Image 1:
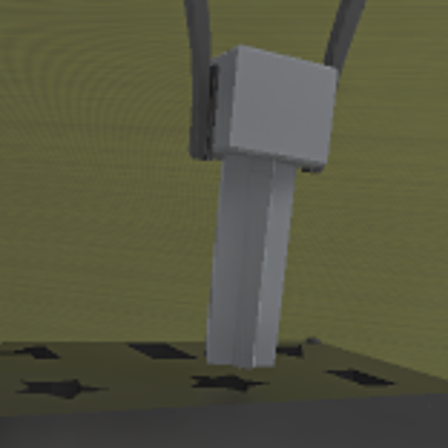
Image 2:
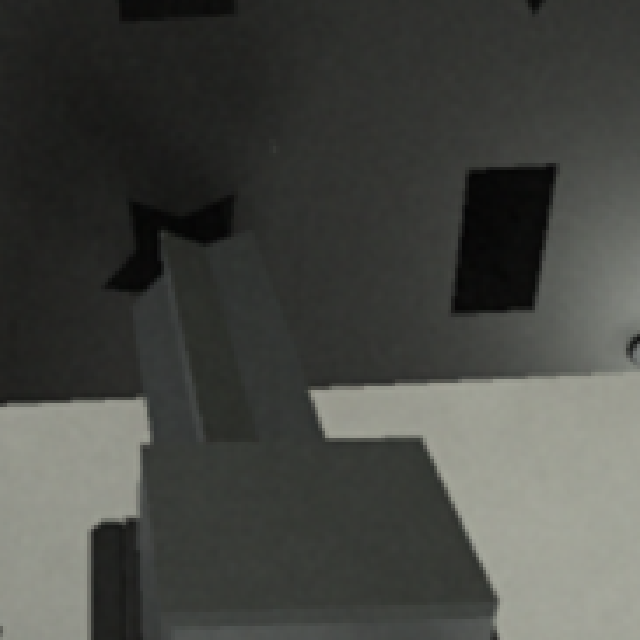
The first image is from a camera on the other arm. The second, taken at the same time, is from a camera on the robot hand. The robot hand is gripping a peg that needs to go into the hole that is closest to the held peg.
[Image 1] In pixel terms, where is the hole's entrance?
(225, 382)
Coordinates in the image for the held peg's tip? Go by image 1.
(236, 362)
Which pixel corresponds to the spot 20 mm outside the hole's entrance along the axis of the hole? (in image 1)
(229, 320)
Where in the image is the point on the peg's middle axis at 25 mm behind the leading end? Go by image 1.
(244, 284)
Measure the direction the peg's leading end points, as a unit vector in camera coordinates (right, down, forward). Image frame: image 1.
[-0.11, 0.98, 0.18]
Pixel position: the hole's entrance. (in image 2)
(183, 260)
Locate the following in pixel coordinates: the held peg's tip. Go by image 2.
(203, 284)
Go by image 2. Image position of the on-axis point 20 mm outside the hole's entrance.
(192, 321)
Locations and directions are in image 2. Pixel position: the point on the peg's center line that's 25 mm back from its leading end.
(224, 367)
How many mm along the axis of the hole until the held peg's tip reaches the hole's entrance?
6.7 mm
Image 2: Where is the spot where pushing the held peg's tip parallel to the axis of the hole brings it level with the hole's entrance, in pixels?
(200, 264)
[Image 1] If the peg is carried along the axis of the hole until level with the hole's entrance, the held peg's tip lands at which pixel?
(234, 382)
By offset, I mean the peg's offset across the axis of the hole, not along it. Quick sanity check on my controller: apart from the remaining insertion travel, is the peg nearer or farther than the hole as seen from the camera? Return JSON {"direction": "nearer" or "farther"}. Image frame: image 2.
{"direction": "farther"}
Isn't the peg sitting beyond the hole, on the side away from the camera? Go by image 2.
Yes
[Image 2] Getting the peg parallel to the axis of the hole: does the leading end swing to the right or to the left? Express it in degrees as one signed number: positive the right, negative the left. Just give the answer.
2
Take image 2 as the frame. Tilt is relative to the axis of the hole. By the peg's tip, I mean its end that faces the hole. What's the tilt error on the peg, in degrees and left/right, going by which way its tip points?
2° left
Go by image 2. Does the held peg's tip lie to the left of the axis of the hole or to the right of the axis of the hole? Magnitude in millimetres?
2.7 mm right
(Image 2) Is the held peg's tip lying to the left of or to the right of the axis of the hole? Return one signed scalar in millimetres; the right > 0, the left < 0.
2.7
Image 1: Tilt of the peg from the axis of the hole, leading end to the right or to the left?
Left
